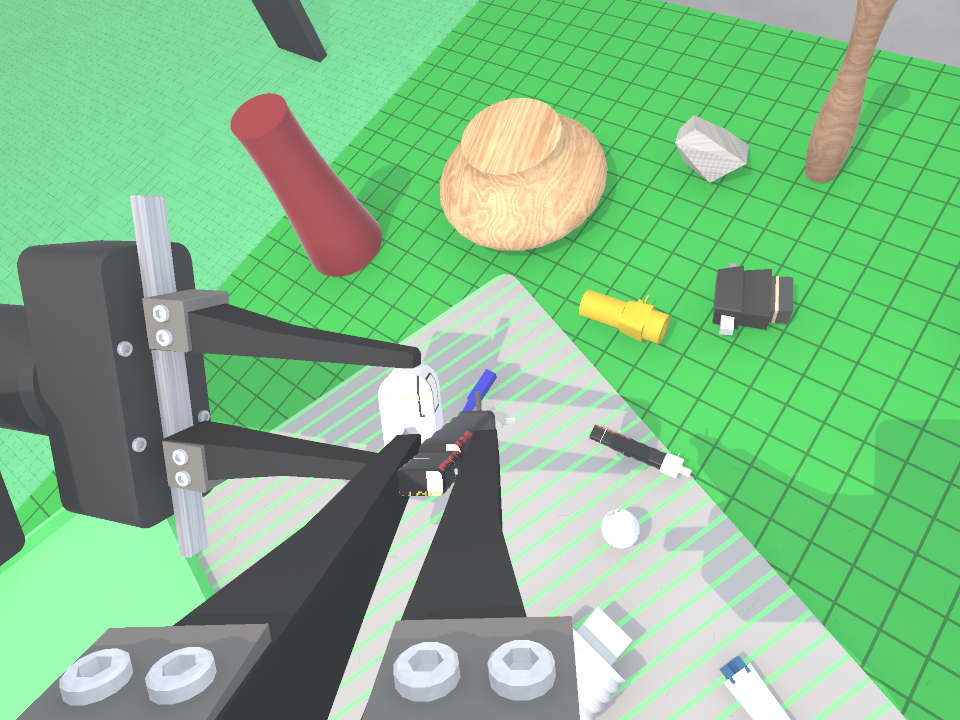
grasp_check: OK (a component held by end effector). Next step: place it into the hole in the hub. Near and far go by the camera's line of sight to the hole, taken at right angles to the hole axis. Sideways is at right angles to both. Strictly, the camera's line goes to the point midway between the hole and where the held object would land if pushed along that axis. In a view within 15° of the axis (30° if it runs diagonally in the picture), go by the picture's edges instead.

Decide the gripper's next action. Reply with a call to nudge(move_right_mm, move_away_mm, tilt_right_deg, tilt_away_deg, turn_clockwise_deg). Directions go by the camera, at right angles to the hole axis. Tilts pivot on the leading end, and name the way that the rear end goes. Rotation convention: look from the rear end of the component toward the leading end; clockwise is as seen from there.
nudge(-18.5, 17.2, 10, 3, 0)
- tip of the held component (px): (490, 413)
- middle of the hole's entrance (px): (411, 435)
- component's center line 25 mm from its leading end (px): (468, 435)
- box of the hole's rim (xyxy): [401, 426, 420, 443]
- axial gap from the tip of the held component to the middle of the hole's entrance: 5.8 mm
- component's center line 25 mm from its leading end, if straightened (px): (482, 446)
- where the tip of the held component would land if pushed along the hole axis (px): (491, 407)
